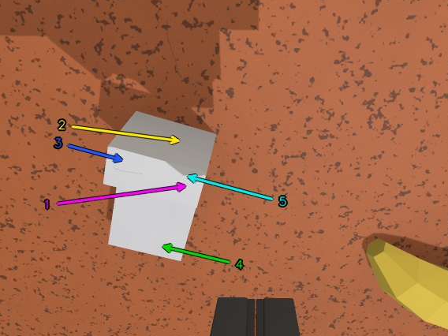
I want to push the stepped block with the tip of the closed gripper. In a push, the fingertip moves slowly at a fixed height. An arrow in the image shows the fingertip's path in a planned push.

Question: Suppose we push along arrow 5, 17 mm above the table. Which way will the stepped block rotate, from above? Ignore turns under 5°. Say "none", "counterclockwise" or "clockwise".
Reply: counterclockwise
